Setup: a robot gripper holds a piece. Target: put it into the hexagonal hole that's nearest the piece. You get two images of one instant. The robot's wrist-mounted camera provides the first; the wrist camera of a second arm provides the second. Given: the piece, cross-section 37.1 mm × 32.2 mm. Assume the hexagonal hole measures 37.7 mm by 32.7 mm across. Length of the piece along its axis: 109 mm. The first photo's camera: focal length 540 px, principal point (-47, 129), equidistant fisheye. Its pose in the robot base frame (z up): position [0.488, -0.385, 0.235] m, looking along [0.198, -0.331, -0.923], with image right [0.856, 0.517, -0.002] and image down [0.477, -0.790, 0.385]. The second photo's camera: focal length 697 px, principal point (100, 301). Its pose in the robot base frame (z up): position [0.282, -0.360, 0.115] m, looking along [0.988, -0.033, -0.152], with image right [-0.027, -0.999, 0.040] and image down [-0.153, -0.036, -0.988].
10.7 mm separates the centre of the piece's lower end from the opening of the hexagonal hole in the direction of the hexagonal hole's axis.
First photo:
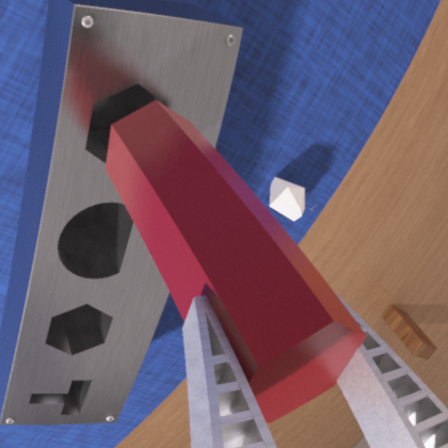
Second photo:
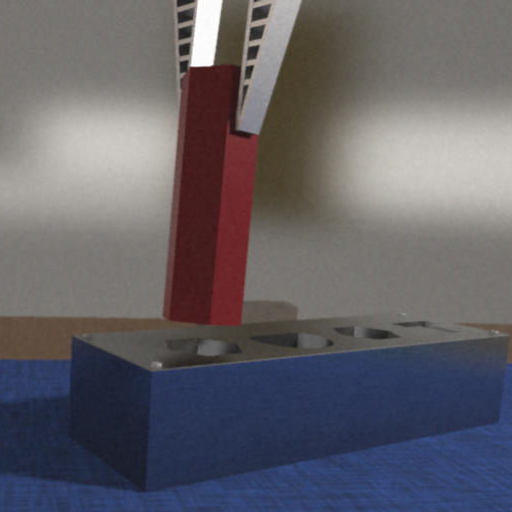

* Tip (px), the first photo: (148, 145)
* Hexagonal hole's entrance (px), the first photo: (129, 129)
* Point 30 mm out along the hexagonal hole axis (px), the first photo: (154, 164)
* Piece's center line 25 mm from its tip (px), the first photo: (174, 181)
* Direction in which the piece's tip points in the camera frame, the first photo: [-0.05, -0.45, 0.89]
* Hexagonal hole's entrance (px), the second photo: (203, 346)
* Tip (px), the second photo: (200, 320)
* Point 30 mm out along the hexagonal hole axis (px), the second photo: (207, 280)
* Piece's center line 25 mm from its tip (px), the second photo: (205, 265)
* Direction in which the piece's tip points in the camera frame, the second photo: [-0.08, 0.99, 0.07]
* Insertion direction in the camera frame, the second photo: [-0.04, 0.99, 0.15]
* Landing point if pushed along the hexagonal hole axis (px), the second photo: (199, 344)
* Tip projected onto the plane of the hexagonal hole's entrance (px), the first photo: (139, 134)

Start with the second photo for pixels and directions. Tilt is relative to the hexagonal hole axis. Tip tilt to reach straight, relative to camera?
5° away from the camera.

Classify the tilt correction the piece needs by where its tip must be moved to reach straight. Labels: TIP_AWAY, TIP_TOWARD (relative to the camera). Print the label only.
TIP_AWAY

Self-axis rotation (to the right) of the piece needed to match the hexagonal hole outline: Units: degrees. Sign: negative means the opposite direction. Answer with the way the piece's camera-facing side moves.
-5

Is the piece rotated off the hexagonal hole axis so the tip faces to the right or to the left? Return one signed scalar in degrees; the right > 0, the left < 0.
-1

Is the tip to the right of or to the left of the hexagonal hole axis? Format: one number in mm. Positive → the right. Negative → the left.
-1.7

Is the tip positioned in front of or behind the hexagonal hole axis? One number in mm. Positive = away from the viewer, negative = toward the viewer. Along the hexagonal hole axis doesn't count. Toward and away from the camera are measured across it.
4.7

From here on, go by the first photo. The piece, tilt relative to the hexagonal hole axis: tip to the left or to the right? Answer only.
Left

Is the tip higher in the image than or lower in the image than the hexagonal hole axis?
Lower

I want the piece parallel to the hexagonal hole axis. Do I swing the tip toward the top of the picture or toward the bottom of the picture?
Down

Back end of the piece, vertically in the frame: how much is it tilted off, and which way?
4°, down
